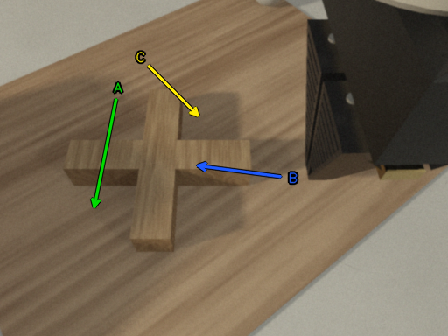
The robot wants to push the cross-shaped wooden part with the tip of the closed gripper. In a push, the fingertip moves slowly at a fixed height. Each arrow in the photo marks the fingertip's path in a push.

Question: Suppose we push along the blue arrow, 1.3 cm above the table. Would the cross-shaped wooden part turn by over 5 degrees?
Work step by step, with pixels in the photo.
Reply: The push goes from (280, 176) to (198, 165).
In the photo, it goes mostly left.
The center of mass is at (160, 163).
The push's line passes through the center of mass.
Pushing left, through the center of mass, slides it with almost no turn.
Answer: No
